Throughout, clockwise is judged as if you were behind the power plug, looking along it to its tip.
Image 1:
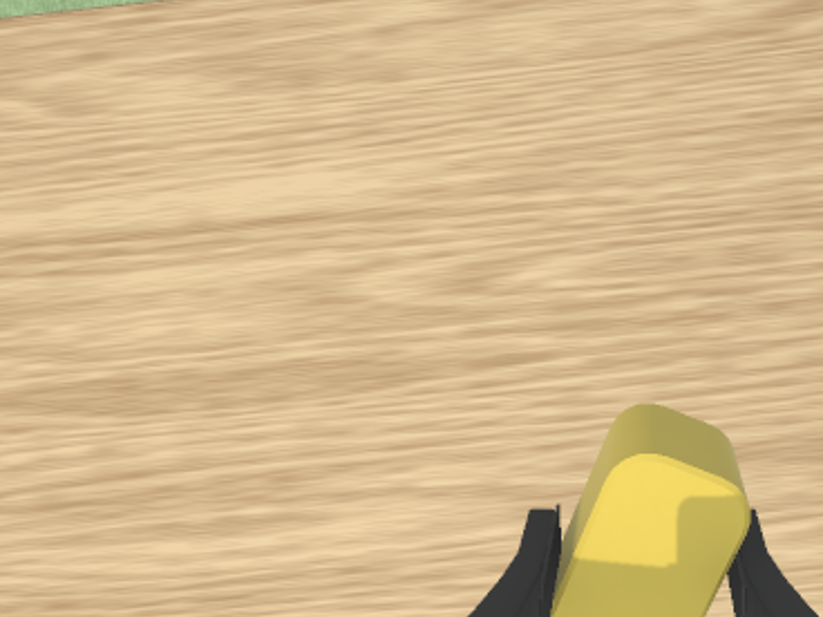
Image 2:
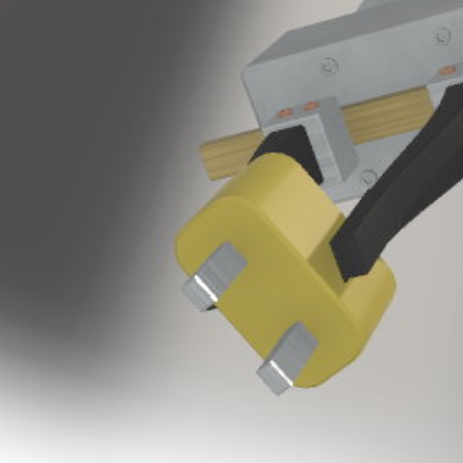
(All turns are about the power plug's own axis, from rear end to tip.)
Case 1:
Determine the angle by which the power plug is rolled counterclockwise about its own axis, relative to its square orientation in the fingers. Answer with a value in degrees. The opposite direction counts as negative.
-22.7

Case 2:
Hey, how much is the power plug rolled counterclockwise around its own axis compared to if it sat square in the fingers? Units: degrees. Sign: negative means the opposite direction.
-22.7

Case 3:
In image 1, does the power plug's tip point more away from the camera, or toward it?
away
